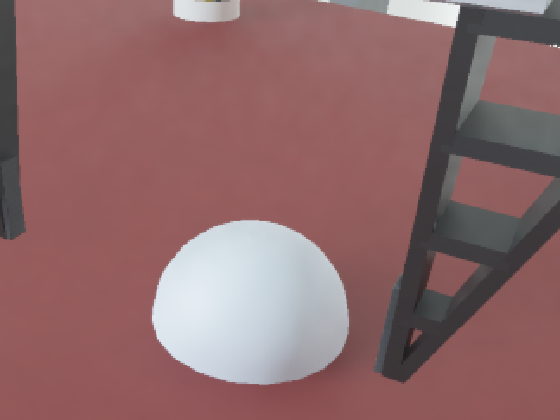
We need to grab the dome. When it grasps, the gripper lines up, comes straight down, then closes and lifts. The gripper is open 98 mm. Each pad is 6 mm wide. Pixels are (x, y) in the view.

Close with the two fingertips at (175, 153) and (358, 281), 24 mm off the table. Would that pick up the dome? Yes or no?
No
